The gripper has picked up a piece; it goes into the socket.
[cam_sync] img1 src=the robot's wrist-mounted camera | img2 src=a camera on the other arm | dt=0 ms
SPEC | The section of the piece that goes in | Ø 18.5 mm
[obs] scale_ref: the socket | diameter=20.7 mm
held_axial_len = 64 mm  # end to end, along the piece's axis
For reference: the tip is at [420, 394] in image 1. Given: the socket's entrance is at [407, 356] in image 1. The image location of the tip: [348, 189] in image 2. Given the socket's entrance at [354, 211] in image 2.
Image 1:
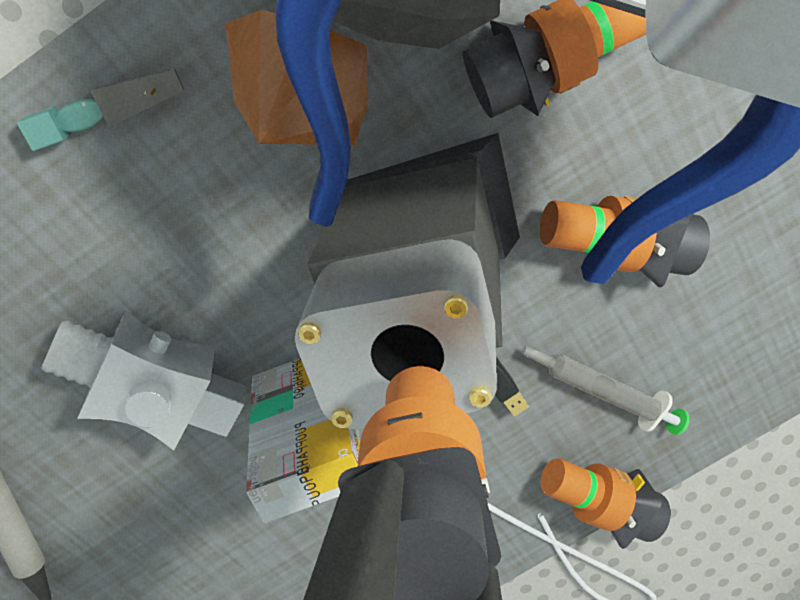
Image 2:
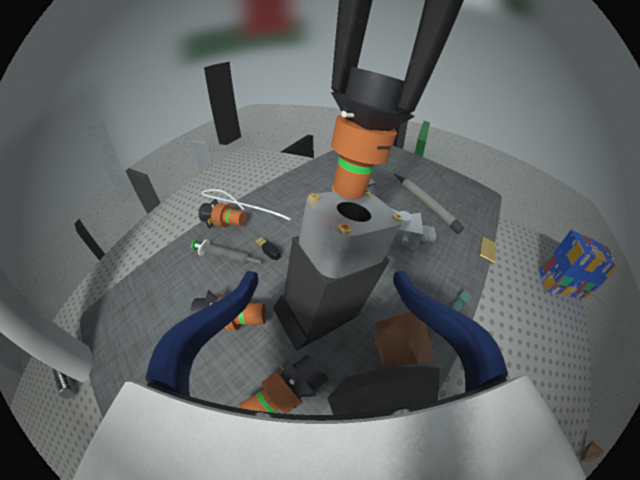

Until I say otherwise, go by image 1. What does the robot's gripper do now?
Tilt the piece's tail end 3.9° to the left and 6.3° further from the camera, pivoting on its tip. Move the piece 4.9 mm to the left and 4.7 mm nearer to the camera. Then push it straight in.
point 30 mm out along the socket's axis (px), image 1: [396, 425]
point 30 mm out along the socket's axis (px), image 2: [370, 162]
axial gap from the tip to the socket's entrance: 10.6 mm
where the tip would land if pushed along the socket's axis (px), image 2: [344, 206]
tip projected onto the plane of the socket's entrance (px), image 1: [422, 372]
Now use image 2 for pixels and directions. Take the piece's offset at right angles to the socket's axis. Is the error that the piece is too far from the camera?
Yes
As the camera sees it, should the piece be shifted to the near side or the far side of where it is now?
the near side
